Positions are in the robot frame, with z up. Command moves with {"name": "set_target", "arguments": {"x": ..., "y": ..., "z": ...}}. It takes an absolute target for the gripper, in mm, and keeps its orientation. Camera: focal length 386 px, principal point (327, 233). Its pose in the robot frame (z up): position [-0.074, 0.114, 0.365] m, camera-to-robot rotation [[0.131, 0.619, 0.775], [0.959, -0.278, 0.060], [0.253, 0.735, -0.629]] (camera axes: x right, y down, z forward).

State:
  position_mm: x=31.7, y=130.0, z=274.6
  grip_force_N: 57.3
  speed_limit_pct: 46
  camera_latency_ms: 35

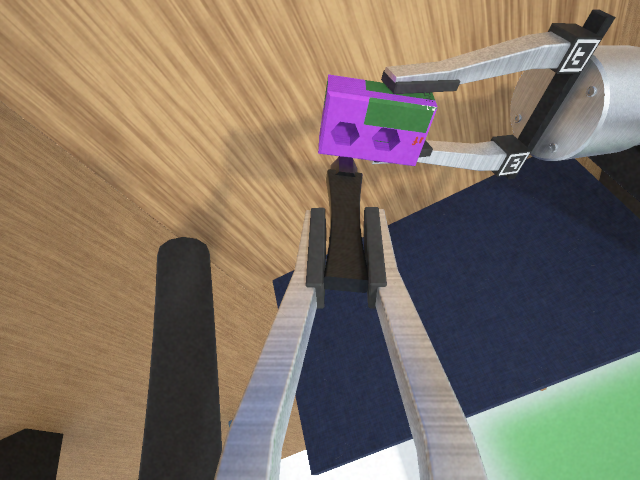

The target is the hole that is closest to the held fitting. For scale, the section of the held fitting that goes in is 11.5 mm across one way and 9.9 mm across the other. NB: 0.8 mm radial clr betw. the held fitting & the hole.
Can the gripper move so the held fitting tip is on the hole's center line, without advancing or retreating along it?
{"name": "set_target", "arguments": {"x": 28.1, "y": 131.1, "z": 274.6}}

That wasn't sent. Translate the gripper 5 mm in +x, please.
{"name": "set_target", "arguments": {"x": 36.7, "y": 130.0, "z": 274.6}}
